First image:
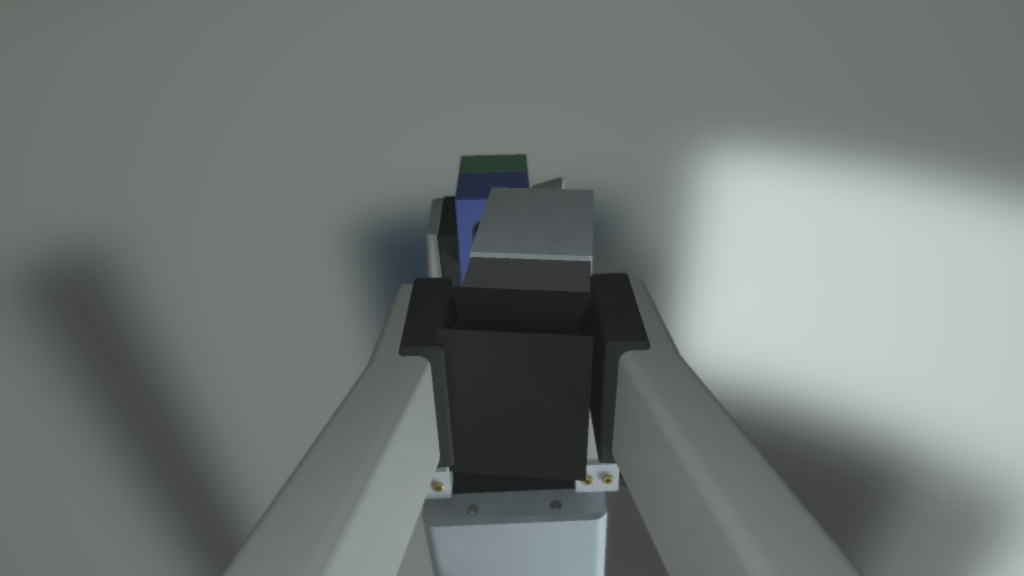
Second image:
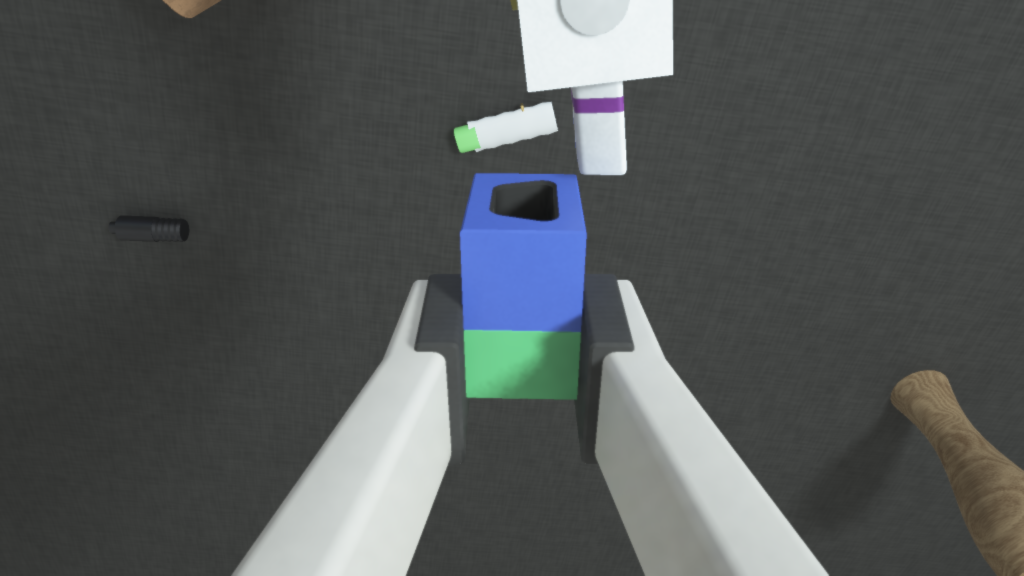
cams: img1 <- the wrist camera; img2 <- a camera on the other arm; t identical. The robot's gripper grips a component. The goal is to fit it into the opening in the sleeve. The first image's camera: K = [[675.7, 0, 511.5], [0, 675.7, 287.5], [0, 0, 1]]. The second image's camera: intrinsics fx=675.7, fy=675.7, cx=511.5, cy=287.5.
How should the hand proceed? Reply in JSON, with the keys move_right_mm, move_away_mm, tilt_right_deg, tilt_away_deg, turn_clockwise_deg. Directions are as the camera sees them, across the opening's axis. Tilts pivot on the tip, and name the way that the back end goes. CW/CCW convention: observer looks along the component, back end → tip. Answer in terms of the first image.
{"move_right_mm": -15.1, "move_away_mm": 12.7, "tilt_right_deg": 7, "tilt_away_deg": 0, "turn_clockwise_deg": 0}
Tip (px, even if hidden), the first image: [547, 206]
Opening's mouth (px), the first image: [494, 246]
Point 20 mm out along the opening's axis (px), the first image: [493, 282]
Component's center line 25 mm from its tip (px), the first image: [540, 251]
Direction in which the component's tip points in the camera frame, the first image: [0.11, -0.53, 0.84]
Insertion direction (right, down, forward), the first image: [-0.01, -0.52, 0.85]
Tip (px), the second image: [599, 162]
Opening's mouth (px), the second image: [524, 199]
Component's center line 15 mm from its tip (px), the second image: [594, 85]
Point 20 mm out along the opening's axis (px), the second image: [525, 86]
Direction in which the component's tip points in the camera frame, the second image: [0.12, 0.87, 0.47]
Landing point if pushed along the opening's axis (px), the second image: [599, 176]
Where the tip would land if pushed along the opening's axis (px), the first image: [546, 202]

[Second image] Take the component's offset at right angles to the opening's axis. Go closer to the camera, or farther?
Closer.

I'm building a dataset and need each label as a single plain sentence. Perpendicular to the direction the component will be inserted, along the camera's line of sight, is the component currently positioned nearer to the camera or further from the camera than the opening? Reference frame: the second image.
It is positioned further from the camera.
